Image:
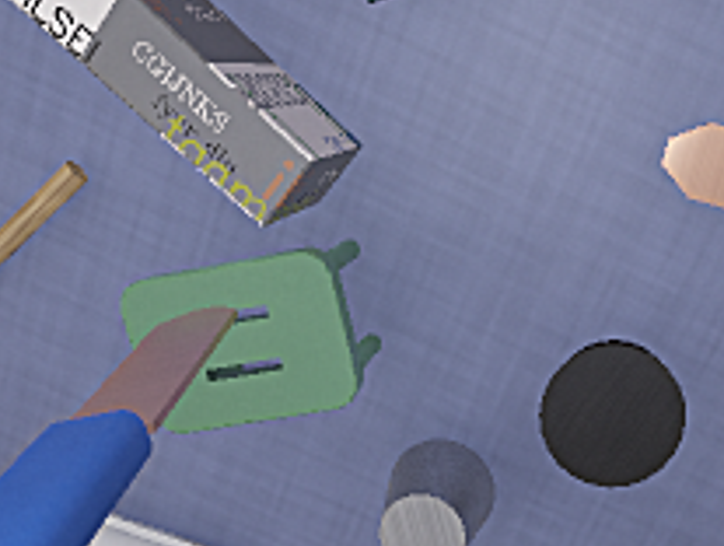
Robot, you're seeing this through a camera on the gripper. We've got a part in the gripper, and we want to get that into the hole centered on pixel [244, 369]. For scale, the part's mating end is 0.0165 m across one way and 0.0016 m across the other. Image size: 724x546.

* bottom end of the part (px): [205, 309]
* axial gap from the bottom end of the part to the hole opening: 15.4 mm
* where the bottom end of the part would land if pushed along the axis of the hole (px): [229, 296]
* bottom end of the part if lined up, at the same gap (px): [222, 387]

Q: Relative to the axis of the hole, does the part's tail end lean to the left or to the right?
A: right

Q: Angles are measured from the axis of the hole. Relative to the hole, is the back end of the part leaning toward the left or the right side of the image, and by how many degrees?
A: Toward the right side, 6 degrees

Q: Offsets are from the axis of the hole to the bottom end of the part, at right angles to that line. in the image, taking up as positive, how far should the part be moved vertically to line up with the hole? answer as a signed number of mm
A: -15.9 mm

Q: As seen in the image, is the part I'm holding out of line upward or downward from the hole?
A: upward

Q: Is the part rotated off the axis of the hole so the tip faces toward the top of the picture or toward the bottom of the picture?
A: up

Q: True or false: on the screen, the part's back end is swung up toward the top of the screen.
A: False
